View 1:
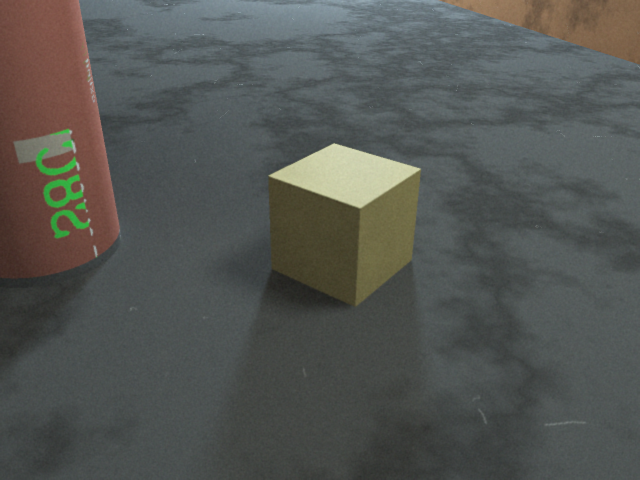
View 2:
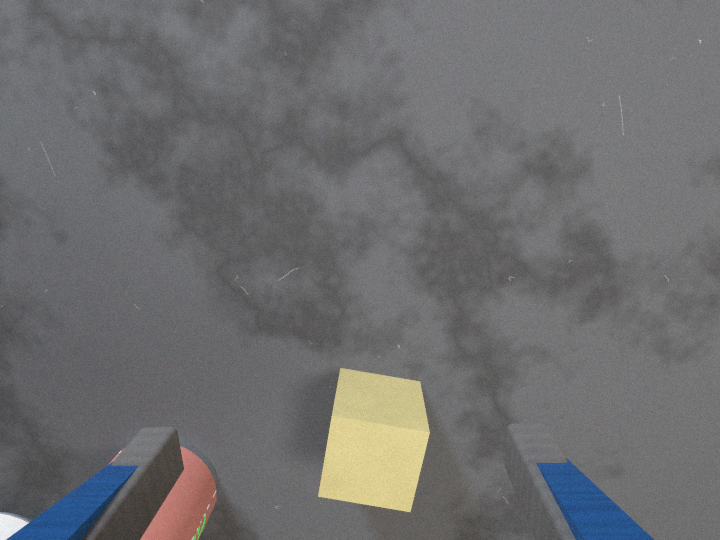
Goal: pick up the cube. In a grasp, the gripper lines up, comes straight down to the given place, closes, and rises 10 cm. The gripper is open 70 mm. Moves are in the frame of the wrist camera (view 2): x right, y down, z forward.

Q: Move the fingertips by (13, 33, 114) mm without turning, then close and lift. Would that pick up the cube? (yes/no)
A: yes
